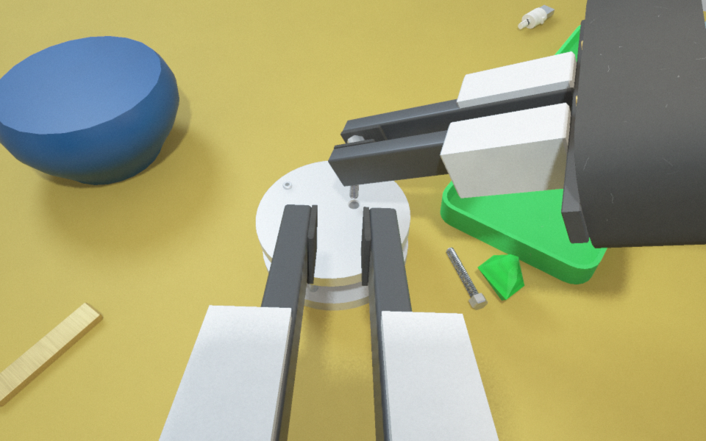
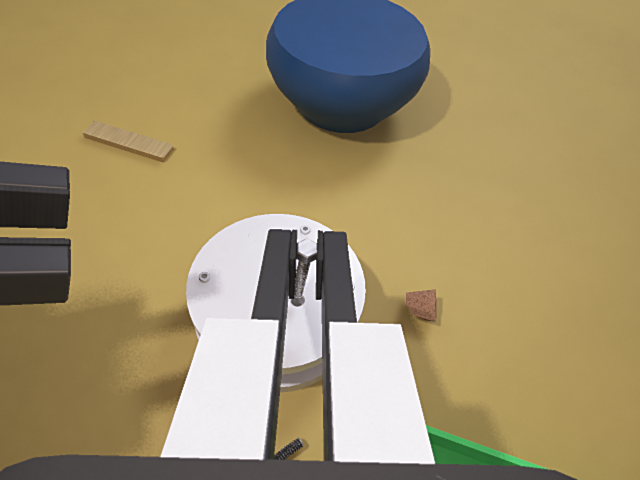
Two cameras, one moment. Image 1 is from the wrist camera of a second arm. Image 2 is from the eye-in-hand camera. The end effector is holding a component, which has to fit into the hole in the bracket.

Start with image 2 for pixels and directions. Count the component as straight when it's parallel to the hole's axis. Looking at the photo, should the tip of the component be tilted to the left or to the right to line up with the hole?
To the right.
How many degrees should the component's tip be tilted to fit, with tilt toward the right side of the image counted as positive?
4°
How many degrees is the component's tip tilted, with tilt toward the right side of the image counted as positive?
-4°
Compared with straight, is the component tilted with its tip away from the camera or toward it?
It's tilted with its tip away from the camera.
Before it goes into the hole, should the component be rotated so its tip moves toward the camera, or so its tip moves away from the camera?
It should be rotated so its tip moves toward the camera.
